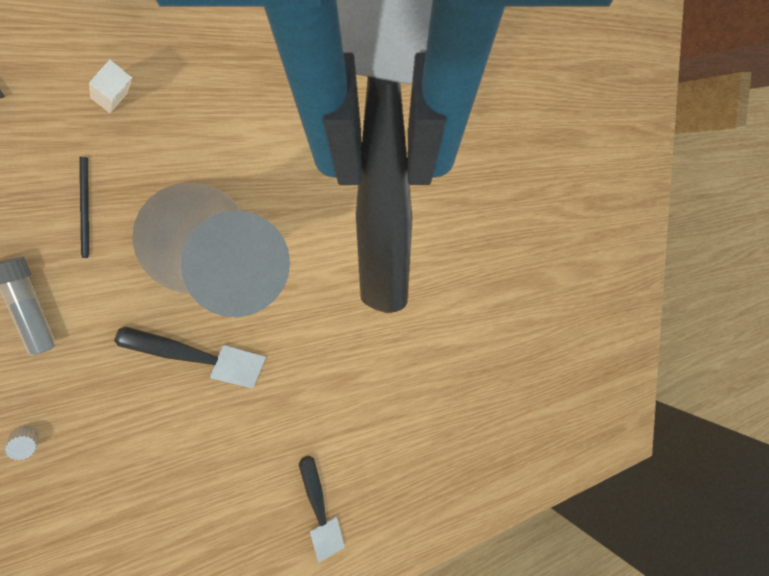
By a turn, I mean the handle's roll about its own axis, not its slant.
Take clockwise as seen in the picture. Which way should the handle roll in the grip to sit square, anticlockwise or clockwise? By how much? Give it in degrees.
Anticlockwise, 20°

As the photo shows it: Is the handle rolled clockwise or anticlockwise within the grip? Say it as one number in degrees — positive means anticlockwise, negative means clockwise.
-20

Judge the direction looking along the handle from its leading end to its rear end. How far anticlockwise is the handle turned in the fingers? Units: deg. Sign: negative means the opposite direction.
20

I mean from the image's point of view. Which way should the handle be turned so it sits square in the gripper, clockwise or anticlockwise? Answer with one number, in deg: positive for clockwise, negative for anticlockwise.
-20

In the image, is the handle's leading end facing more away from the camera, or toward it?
Away
